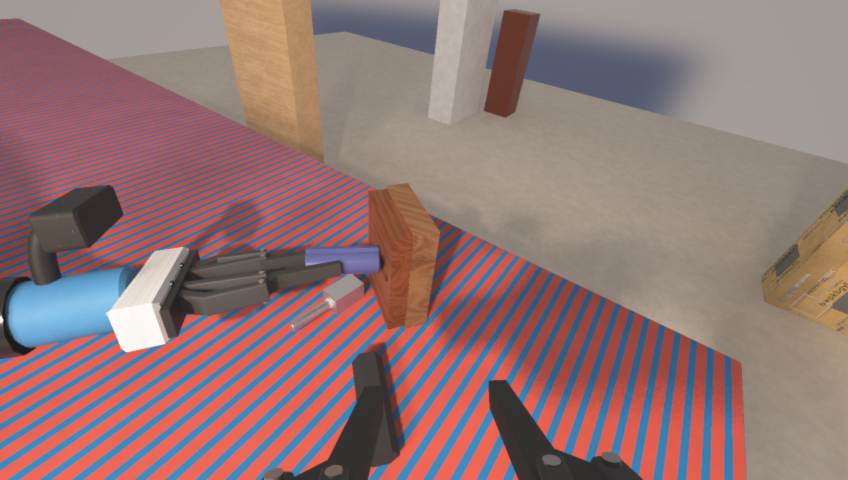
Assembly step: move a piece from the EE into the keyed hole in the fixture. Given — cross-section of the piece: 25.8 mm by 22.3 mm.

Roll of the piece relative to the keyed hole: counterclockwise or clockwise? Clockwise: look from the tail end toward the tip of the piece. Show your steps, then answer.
Across its tip, its midline runs from (378, 272) to (378, 248)
Matched to the keyed hole, that would run from (378, 270) to (379, 251)
So it's rolled about 18° counterclockwise
Final answer: Counterclockwise

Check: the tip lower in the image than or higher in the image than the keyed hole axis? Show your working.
Tip at (378, 260), keyed hole at (384, 268)
Gap along the axis ≈ 2.2 mm
Pushed straight in, it lands at (381, 260)
Its miss has a component of 8.2 px up in the image
Scale that way ≈ 1.09 px/mm
Offset = 8.2 / 1.09 = 7.5 mm
Final answer: Higher

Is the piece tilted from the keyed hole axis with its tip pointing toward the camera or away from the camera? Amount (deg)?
8 deg toward

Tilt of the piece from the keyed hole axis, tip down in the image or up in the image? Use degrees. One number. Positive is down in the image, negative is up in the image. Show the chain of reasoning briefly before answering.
Tip at (378, 260)
50 mm back along its center line: (322, 263)
If it were straight, that would be at (323, 271)
The difference has a component of 8.2 px up in the image
At about 1.12 px/mm, that's 8.2 / 1.12 = 7.3 mm
Its tail end leans asin(7.3 / 50) = 8° that way, so its tip points down in the image
Final answer: +8

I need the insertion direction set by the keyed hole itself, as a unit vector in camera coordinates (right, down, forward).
[0.93, -0.16, 0.34]

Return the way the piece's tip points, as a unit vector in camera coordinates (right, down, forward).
[0.98, -0.03, 0.20]

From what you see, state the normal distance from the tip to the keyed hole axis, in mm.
10.5
